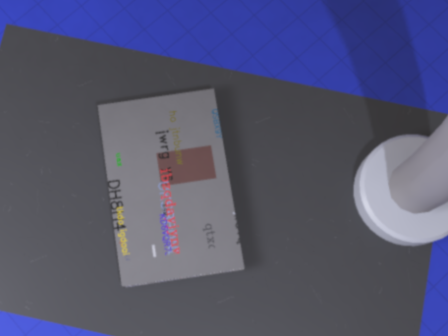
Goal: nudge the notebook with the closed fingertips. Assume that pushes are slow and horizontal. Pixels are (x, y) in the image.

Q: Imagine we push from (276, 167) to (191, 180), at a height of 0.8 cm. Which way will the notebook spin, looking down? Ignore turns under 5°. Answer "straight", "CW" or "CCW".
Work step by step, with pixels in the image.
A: In the image, it goes mostly left.
The center of mass is at (169, 186).
The push's line passes through the center of mass.
Pushing left, through the center of mass, slides it with almost no turn.
Answer: straight
